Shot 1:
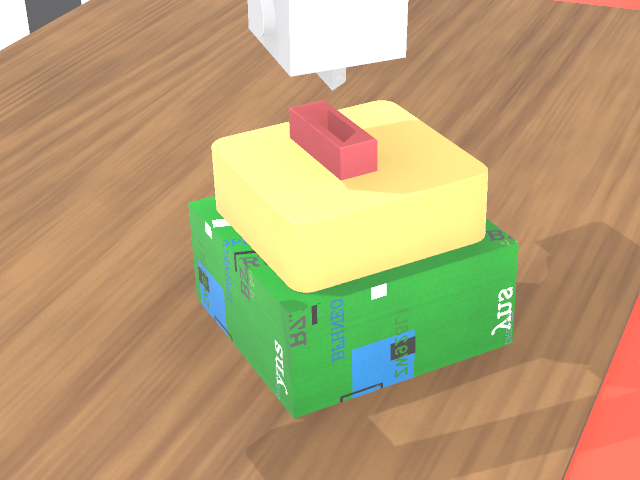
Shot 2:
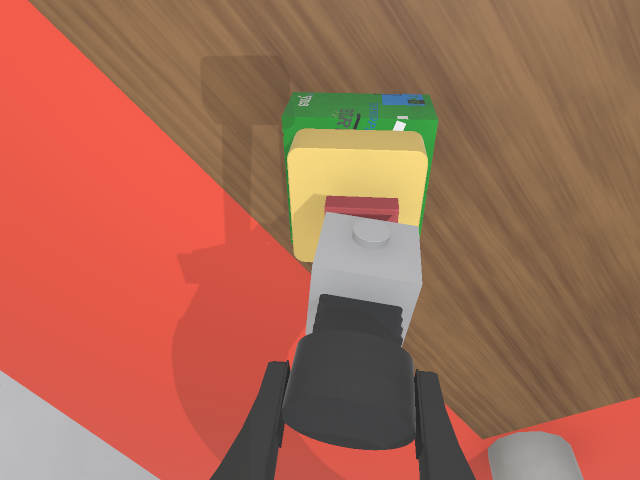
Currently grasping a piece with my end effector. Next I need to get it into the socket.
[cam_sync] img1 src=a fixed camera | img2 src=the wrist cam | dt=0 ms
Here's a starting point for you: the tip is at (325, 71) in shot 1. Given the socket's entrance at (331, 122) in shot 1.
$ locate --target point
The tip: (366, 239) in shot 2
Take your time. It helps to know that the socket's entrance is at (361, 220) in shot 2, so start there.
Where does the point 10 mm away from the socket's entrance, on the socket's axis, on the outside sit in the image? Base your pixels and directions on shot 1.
(330, 88)

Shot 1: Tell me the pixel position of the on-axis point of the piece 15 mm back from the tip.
(325, 19)

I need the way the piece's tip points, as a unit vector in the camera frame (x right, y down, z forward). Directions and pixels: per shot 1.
[0.00, 0.84, 0.54]

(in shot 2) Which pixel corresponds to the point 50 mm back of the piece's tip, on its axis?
(356, 340)

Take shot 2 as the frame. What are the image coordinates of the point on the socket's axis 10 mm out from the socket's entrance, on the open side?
(360, 234)

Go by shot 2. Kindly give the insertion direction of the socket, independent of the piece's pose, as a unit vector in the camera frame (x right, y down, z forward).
[0.09, -0.59, 0.80]

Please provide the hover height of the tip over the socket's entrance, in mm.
14.1 mm

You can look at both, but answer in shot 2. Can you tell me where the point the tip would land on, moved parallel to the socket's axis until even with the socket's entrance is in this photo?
(366, 219)

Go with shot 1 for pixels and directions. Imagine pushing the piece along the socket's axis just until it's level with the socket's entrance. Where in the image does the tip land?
(326, 119)

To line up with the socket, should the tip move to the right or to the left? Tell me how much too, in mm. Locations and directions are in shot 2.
left, 2.4 mm

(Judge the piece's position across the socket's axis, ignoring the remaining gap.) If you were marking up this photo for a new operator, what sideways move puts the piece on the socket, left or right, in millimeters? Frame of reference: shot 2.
Left, 2.4 mm

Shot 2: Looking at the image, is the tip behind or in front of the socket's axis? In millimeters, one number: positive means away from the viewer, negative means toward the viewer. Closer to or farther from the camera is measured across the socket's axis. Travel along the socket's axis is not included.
-0.2

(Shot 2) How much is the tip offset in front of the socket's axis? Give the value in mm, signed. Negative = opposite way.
+0.2

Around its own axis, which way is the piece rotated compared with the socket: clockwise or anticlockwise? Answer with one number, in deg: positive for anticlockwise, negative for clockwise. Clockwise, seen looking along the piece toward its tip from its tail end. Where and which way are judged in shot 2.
-6

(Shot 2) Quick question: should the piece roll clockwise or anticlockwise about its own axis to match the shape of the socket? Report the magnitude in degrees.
anticlockwise, 6°

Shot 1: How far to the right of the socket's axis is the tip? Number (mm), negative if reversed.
-1.4
